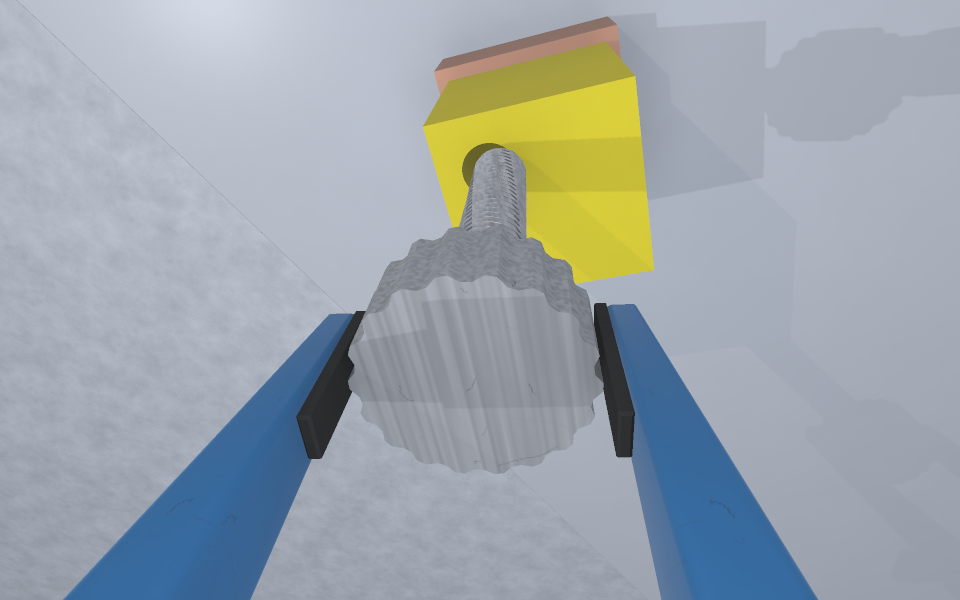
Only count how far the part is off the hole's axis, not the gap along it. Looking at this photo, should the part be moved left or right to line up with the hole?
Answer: It should be moved left.
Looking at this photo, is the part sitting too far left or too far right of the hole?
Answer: It's sitting too far right.
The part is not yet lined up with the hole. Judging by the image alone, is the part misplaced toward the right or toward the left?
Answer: Toward the right
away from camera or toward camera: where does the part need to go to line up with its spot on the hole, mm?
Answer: away from camera, 1.5 mm
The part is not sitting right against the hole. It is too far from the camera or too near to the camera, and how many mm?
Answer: Too near to the camera, by 1.5 mm.
